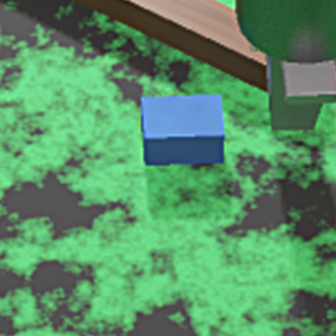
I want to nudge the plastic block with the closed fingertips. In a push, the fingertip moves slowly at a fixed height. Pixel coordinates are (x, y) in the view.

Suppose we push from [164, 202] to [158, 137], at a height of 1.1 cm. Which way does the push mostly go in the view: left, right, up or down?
up

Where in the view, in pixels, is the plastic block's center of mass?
[182, 130]

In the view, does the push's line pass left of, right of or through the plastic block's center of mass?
Left of it

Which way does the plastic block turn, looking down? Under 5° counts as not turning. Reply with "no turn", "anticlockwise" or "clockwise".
clockwise
